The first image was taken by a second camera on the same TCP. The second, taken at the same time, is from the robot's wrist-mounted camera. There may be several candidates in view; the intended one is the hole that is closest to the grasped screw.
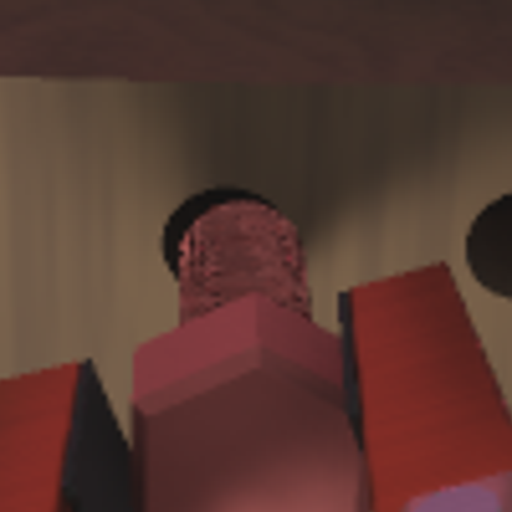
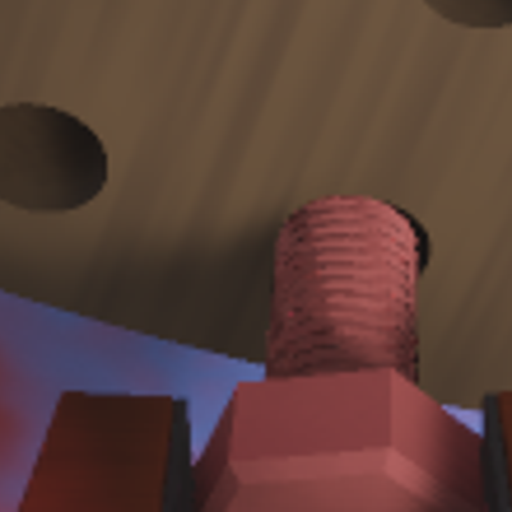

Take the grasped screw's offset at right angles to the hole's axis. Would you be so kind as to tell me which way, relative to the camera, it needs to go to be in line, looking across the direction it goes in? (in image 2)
Away from the camera
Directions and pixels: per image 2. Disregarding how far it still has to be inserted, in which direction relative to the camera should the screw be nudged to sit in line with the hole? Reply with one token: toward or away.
away
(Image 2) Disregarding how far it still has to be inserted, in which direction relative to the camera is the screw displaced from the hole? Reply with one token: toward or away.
toward
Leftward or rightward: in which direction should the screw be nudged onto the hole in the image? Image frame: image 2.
Rightward
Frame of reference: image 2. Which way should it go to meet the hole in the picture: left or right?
Right
